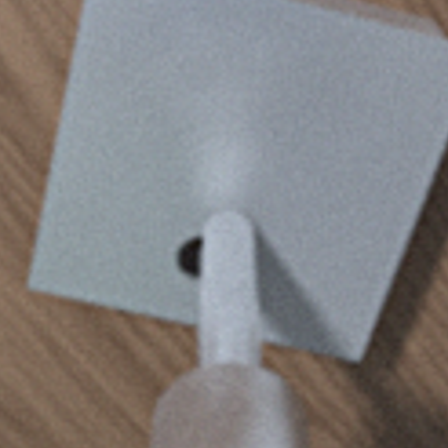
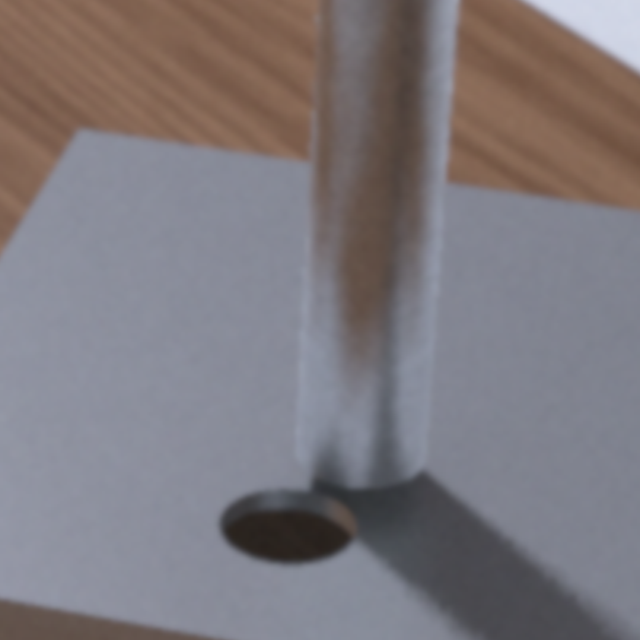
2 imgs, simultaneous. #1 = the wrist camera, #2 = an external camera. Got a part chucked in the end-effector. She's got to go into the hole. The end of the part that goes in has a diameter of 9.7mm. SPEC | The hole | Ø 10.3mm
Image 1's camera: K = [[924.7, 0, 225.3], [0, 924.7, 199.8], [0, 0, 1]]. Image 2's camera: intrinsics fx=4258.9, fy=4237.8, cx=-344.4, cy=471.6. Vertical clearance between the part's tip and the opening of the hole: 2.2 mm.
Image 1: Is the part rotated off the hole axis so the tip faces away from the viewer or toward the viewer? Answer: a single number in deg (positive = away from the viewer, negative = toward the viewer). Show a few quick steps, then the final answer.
Tip at (228, 233)
50 mm back along its center line: (229, 395)
If it were straight, that would be at (229, 395)
The difference has a component of 0.0 px toward the viewer
At about 5.57 px/mm, that's 0.0 / 5.57 = 0.0 mm
Its tail end leans asin(0.0 / 50) = 0° that way
Answer: 0
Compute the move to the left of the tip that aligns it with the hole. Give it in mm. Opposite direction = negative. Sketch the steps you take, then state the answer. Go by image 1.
Tip at (228, 233), hole at (201, 259)
Gap along the axis ≈ 2.2 mm
Pushed straight in, it lands at (228, 228)
Its miss has a component of 26.7 px to the right
Scale that way ≈ 5.07 px/mm
Offset = 26.7 / 5.07 = 5.3 mm
Answer: 5.3
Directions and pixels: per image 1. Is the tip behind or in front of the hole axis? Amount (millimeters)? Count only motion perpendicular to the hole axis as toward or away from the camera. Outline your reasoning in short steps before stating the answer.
Image 1: tip at (228, 233), hole at (201, 259)
Image 2: tip at (360, 453), hole at (287, 526)
Let g be the gap along the axis, d the offset away from image 1's camera, and s the offset to the right in image 1
s ≈ 5.3 mm
In image 1 it looks -5.2 mm out along the axis: 0.49 g + 0.87 d - 0.03 s = -5.2
In image 2 it looks 5.8 mm out along the axis: 0.83 g - 0.56 d + 0.01 s = 5.8
Solving: g = 2.2 mm, d = -7.0 mm
Answer: In front, 7.0 mm
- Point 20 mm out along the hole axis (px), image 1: (198, 314)
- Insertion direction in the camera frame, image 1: [0.00, -0.44, 0.90]
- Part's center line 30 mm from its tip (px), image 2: (381, 106)
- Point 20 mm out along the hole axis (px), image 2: (298, 298)
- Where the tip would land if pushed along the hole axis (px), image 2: (359, 477)
